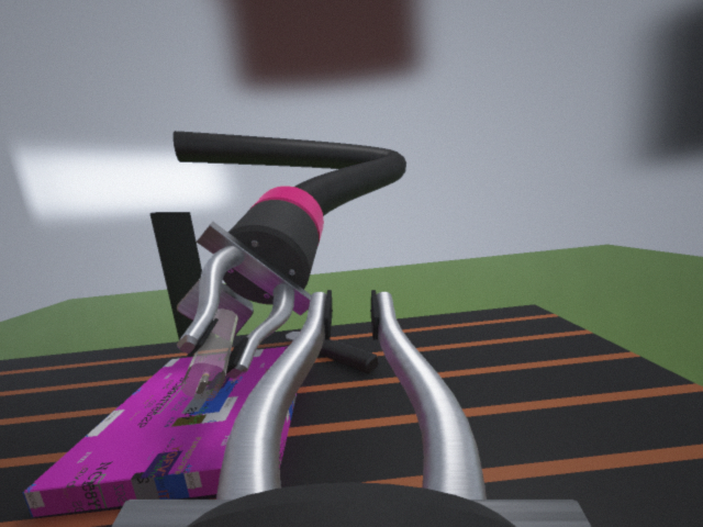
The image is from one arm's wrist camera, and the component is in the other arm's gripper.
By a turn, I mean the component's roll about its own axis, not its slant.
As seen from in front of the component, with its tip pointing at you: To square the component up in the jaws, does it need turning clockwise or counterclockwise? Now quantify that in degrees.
16 degrees clockwise
